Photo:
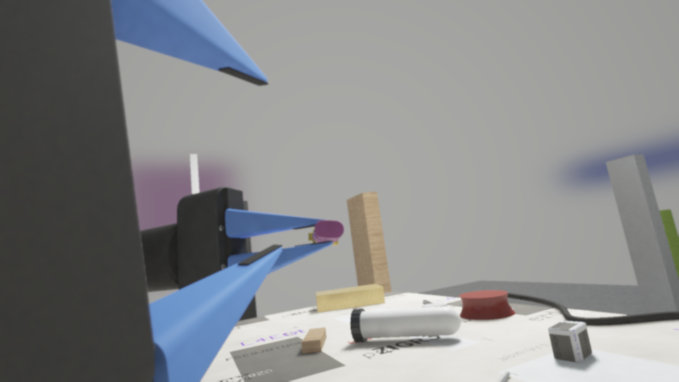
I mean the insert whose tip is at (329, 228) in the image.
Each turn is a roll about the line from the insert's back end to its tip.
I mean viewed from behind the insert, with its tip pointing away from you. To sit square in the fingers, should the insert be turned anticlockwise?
no
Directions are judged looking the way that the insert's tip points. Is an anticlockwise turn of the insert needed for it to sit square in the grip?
no
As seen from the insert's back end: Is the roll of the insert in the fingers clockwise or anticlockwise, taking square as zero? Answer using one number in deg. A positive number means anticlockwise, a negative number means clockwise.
8.1
